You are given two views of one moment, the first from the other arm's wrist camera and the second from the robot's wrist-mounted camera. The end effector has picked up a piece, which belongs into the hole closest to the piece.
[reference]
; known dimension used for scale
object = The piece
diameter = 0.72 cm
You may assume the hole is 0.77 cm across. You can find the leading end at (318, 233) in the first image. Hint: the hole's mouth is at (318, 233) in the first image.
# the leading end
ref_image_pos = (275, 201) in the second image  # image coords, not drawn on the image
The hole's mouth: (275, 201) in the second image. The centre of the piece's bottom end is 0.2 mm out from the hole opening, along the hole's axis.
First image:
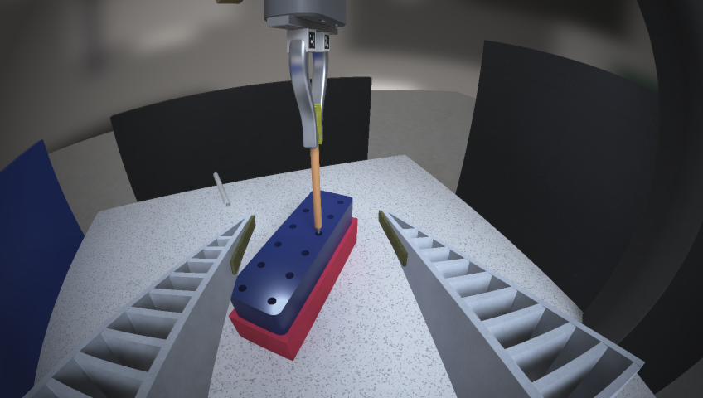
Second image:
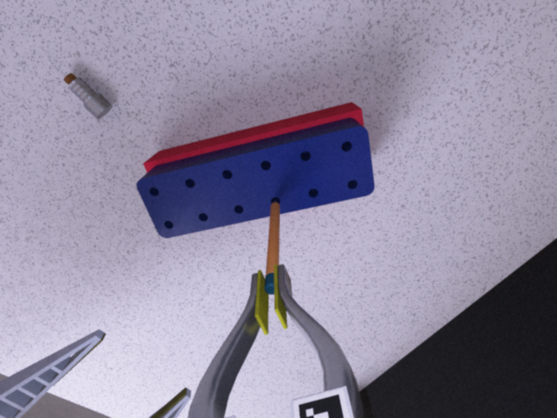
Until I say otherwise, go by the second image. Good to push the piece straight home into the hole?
Yes. It's lined up and straight, so guide it straight in.
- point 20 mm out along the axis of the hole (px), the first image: (317, 218)
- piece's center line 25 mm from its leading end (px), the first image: (317, 213)
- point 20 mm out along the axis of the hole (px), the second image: (274, 212)
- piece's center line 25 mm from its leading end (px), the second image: (274, 215)
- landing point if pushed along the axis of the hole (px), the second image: (275, 201)
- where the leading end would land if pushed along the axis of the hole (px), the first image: (318, 233)
